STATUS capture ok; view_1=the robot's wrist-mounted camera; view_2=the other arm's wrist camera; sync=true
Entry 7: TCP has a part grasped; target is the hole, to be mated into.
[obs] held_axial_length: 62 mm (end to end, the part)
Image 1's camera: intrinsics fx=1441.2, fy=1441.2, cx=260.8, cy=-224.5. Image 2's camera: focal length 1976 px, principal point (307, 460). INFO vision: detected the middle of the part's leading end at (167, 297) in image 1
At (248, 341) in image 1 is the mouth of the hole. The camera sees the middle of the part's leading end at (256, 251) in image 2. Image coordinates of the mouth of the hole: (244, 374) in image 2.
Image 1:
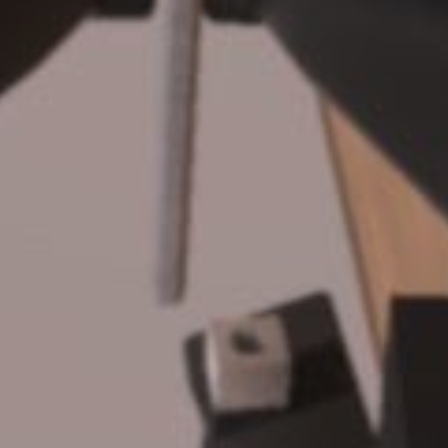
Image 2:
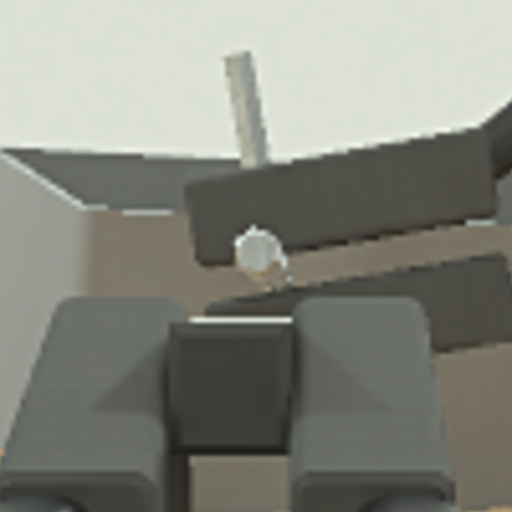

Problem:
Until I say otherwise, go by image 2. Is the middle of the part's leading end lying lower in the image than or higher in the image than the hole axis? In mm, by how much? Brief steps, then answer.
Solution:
Tip at (256, 251), hole at (244, 374)
Gap along the axis ≈ 6.1 mm
Pushed straight in, it lands at (254, 249)
Its miss has a component of 125.3 px up in the image
Scale that way ≈ 16.26 px/mm
Offset = 125.3 / 16.26 = 7.7 mm
=> Higher, 7.7 mm

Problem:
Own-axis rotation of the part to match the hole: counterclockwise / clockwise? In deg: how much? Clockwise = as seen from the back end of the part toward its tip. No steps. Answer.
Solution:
Counterclockwise, 10 degrees

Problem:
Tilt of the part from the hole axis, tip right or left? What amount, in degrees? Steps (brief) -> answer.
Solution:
Tip at (256, 251)
50 mm back along its center line: (273, 274)
If it were straight, that would be at (270, 267)
The difference has a component of 2.9 px right
At about 11.13 px/mm, that's 2.9 / 11.13 = 0.3 mm
Its back end leans asin(0.3 / 50) = 0° that way
=> 0 degrees

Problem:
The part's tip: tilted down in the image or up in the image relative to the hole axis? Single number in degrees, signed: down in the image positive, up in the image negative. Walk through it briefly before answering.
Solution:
Tip at (256, 251)
50 mm back along its center line: (273, 274)
If it were straight, that would be at (270, 267)
The difference has a component of 6.5 px down in the image
At about 11.18 px/mm, that's 6.5 / 11.18 = 0.6 mm
Its back end leans asin(0.6 / 50) = 1° that way, so its tip points up in the image
=> -1
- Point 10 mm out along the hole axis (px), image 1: (254, 250)
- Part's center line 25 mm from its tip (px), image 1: (180, 51)
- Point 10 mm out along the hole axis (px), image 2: (249, 369)
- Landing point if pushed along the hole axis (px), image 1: (165, 352)

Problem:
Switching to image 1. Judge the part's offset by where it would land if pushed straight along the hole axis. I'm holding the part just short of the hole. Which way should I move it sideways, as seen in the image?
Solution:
Right.

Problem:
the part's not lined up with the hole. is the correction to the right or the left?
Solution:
to the right
